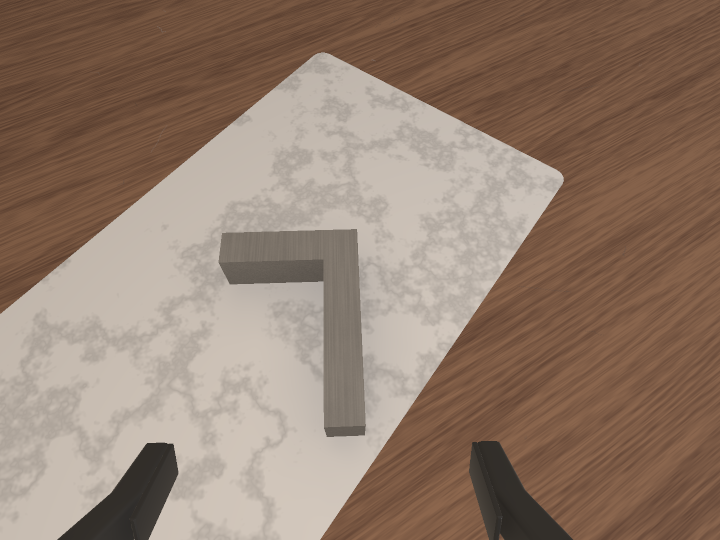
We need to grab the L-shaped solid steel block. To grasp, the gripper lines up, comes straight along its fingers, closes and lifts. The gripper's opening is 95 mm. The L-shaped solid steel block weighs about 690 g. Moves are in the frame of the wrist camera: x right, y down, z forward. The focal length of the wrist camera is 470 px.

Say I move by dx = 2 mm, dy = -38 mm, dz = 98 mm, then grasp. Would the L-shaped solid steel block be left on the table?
No.
